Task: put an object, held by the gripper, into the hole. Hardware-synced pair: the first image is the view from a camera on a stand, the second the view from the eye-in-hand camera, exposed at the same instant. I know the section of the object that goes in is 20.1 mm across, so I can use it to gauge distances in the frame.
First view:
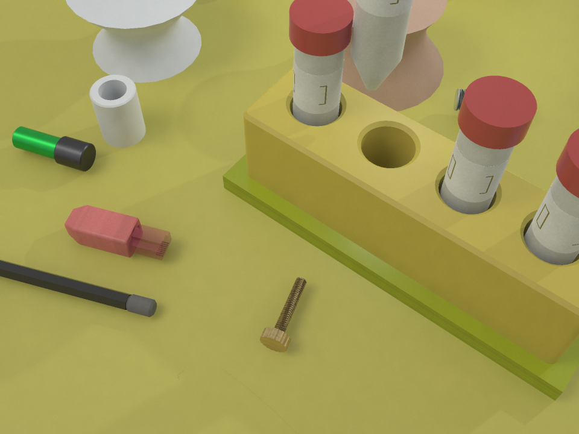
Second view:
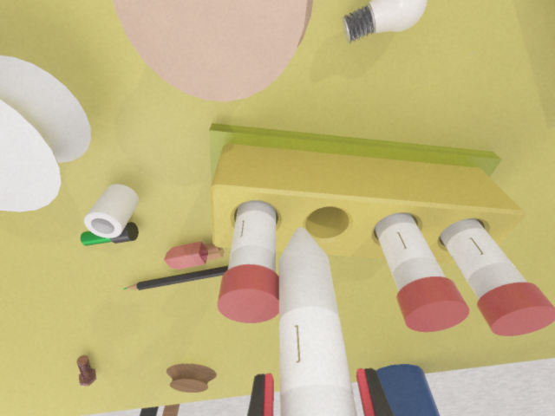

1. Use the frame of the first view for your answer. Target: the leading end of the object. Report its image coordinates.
[371, 86]
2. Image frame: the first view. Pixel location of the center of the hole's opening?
[388, 144]
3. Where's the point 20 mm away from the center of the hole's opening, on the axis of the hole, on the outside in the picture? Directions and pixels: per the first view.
[395, 110]
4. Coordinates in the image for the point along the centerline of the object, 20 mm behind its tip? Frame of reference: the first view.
[377, 48]
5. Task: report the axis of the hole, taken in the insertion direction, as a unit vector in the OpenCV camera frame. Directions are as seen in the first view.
[-0.01, 0.57, 0.82]
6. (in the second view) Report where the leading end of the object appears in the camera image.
[300, 231]
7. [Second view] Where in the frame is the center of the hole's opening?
[327, 225]
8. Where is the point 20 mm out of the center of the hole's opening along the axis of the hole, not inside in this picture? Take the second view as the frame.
[333, 255]
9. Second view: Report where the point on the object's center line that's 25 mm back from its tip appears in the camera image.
[305, 277]
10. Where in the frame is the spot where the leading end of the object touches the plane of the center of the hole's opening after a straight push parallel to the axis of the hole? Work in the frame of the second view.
[298, 209]
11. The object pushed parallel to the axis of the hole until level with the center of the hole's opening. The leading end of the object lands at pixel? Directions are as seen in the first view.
[367, 112]
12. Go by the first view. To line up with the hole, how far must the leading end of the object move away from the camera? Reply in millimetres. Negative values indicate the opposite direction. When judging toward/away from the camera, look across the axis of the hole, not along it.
-16
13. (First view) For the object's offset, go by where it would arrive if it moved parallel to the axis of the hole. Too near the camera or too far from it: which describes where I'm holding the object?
Too far from it.
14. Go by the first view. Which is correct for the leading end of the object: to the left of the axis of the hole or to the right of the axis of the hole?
left
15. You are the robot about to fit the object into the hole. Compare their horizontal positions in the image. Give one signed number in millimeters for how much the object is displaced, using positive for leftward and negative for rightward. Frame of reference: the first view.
+11 mm
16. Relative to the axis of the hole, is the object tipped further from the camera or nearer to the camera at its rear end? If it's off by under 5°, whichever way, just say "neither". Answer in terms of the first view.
neither
